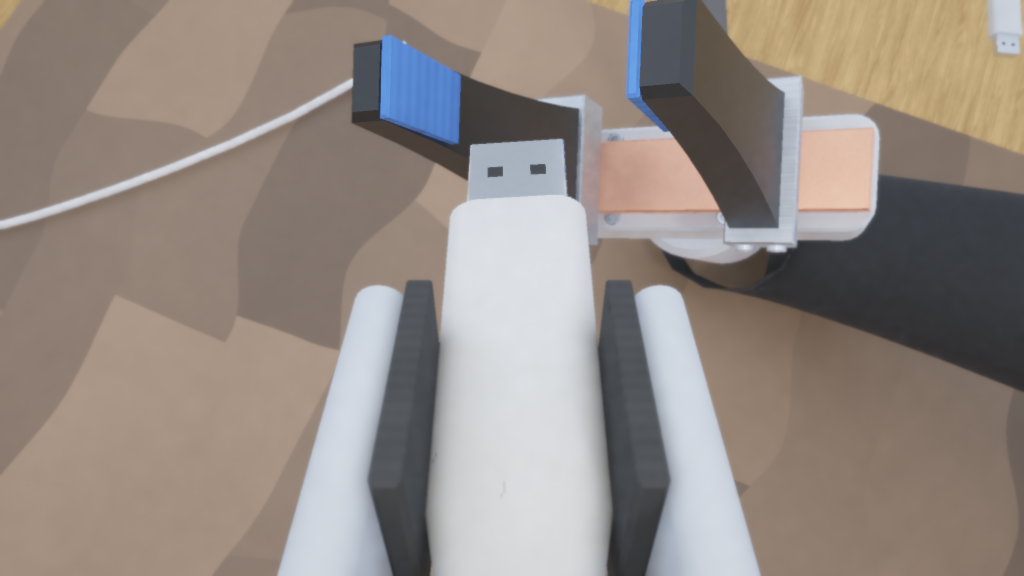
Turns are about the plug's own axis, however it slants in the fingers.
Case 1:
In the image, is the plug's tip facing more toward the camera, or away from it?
away

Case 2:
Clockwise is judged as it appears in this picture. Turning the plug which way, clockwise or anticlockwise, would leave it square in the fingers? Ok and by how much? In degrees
clockwise, 4°
